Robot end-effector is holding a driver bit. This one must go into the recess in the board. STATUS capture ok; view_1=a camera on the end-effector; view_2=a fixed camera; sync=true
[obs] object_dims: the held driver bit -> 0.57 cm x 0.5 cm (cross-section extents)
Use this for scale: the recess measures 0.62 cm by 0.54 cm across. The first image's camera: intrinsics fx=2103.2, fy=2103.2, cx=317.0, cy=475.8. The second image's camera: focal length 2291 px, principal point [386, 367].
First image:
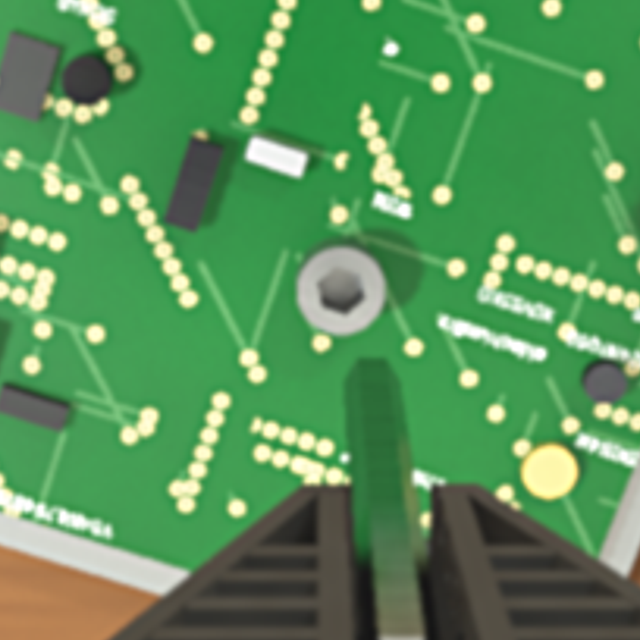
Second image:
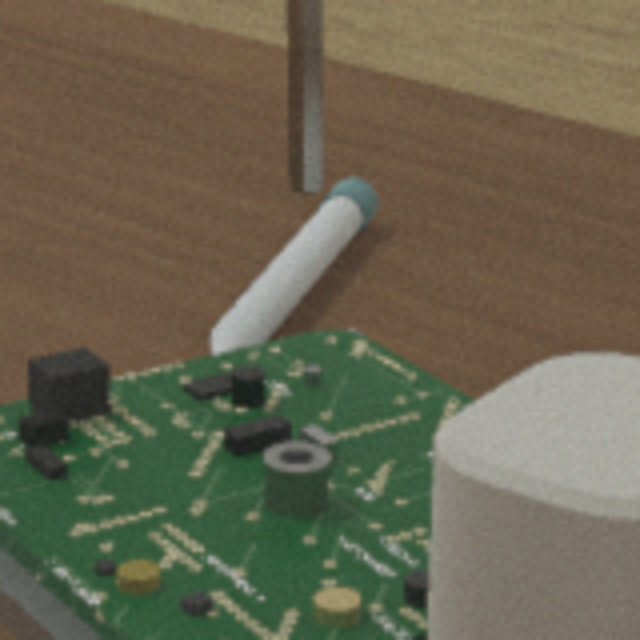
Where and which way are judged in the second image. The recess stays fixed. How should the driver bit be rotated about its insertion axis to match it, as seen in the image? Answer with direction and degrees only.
clockwise 19 degrees
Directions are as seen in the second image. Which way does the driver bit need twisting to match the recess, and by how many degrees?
Clockwise, 19°
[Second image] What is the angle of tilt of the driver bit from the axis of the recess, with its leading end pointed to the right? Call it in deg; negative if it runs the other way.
1
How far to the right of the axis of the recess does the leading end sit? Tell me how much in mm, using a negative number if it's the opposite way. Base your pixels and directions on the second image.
1
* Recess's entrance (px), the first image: [341, 291]
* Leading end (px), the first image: [371, 381]
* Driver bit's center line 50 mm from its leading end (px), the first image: [387, 539]
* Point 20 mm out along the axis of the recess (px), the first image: [347, 326]
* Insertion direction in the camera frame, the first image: [-0.02, -0.28, 0.96]
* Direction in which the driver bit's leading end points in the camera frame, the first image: [0.00, -0.29, 0.96]
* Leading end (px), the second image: [307, 188]
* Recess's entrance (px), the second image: [297, 456]
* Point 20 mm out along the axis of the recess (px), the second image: [298, 337]
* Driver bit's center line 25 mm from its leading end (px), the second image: [305, 21]
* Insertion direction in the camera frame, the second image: [-0.03, 0.92, 0.40]
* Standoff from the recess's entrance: 44 mm
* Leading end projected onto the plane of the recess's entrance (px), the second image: [303, 460]
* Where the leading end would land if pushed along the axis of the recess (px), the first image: [354, 294]
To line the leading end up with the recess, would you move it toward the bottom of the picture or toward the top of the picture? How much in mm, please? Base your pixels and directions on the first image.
0 mm
